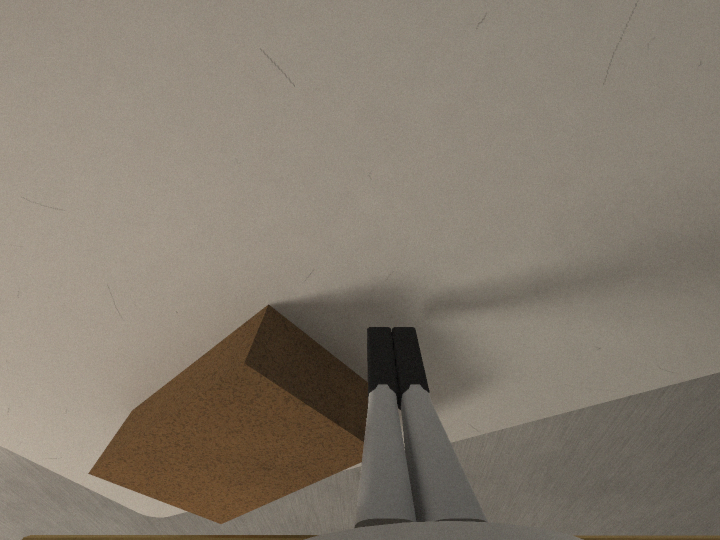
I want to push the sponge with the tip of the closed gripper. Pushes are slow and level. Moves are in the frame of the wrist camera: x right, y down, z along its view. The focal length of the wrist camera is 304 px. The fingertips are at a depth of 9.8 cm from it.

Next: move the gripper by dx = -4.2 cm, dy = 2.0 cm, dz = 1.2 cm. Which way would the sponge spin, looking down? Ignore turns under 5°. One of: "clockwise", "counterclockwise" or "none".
counterclockwise

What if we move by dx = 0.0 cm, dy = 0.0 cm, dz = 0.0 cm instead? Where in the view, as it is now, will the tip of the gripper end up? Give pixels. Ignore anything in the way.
[390, 336]

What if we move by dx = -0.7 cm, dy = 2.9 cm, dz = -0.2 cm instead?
[367, 429]

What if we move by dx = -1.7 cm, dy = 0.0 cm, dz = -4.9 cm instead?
[313, 402]

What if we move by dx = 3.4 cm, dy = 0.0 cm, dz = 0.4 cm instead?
[491, 333]
